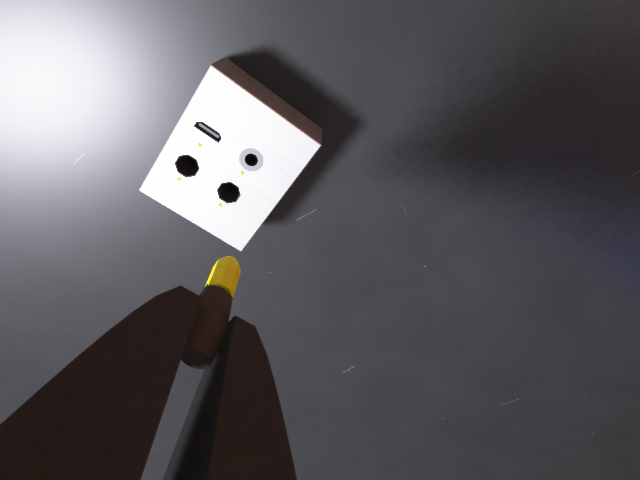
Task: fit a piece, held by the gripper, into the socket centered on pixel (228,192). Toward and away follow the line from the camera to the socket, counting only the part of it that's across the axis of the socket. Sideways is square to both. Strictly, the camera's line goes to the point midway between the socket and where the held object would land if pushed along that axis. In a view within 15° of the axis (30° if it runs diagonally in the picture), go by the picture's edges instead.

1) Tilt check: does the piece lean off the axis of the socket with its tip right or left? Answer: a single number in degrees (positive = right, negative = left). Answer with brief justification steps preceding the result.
Tip at [230, 261]
50 mm back along its center line: [199, 346]
If it were straight, that would be at [199, 346]
The difference has a component of 0.1 px left
At about 3.26 px/mm, that's 0.1 / 3.26 = 0.0 mm
Its back end leans asin(0.0 / 50) = 0° that way
=> 0

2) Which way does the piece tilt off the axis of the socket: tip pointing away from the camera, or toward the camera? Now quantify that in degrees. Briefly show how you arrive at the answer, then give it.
Tip at [230, 261]
50 mm back along its center line: [199, 346]
If it were straight, that would be at [199, 346]
The difference has a component of 0.3 px away from the camera
At about 2.4 px/mm, that's 0.3 / 2.4 = 0.1 mm
Its back end leans asin(0.1 / 50) = 0° that way
=> 0 deg

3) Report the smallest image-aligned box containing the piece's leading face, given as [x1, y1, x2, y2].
[223, 255, 236, 266]

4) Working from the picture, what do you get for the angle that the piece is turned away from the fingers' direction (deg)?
0 deg

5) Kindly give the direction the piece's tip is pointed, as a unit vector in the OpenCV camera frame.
[0.00, -0.48, 0.87]

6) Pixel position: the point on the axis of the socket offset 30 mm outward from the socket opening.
[216, 217]

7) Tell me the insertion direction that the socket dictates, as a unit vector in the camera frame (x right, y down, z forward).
[0.00, -0.48, 0.88]

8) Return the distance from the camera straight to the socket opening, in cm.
23.4 cm

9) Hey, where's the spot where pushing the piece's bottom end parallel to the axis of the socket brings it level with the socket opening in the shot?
[251, 201]

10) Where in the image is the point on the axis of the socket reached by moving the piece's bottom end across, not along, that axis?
[200, 250]

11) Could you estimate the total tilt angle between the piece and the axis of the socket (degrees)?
0 deg
